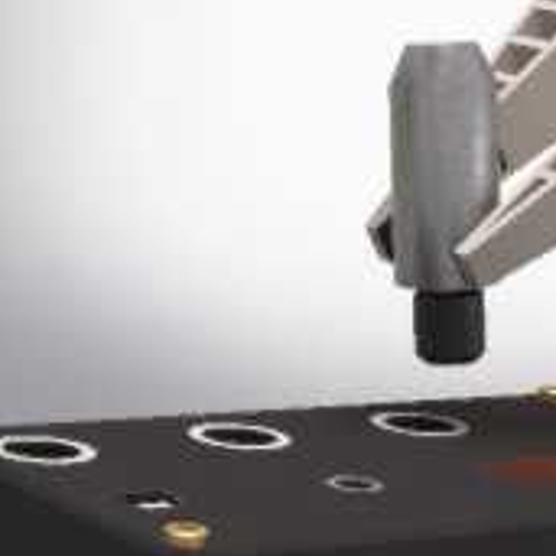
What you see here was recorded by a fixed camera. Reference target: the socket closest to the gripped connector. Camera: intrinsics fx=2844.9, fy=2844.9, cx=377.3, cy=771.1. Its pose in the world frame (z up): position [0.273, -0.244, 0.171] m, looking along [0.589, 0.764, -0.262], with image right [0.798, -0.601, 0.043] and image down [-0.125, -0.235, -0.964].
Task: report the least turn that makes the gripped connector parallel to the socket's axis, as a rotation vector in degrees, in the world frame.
[6, 5, 0]
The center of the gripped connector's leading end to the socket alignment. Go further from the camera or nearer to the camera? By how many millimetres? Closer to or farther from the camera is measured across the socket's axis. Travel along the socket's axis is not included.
Unclear from this view: probably between 7.0 mm nearer and 5.0 mm further. I'd look again from closer, or from another side.
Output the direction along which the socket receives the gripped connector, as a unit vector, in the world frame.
[0.00, 0.09, -1.00]
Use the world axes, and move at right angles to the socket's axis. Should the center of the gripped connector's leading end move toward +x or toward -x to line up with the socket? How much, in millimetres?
-x, 4.1 mm
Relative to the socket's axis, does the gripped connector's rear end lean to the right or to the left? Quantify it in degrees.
Left, 8°
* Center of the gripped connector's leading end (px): [450, 362]
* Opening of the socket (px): [419, 424]
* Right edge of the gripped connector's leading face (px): [475, 361]
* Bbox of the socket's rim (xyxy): [383, 415, 456, 433]
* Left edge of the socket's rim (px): [383, 420]
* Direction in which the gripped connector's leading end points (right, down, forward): [0.04, 0.95, 0.30]
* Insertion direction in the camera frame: [-0.10, 0.94, 0.33]
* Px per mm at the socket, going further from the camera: 1.2
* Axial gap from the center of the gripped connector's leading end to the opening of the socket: 11.4 mm
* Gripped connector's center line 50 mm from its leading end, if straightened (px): [481, 73]
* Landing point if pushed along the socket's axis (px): [443, 425]
